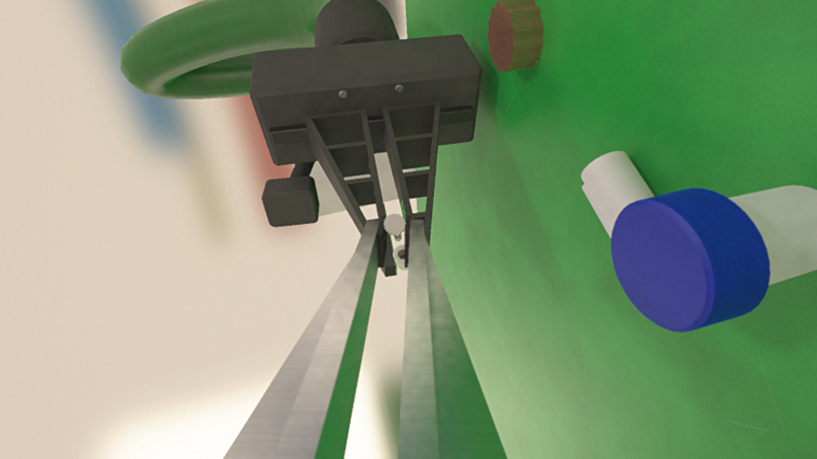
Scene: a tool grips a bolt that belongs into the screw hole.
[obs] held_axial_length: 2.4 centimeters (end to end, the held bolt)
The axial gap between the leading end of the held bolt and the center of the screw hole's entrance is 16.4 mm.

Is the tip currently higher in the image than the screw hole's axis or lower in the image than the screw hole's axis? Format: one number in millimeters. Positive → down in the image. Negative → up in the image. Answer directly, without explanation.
-3.8
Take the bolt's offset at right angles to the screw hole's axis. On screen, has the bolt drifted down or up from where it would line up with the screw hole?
Up
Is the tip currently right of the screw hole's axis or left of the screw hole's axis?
left
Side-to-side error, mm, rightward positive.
-1.4 mm
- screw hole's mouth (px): [403, 253]
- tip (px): [398, 237]
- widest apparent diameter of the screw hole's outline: 10 px
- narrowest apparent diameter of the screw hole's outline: 10 px
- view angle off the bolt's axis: 11 deg
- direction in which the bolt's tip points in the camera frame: [0.00, 0.21, 0.98]
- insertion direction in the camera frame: [0.00, 0.21, 0.98]
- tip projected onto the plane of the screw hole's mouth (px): [399, 245]
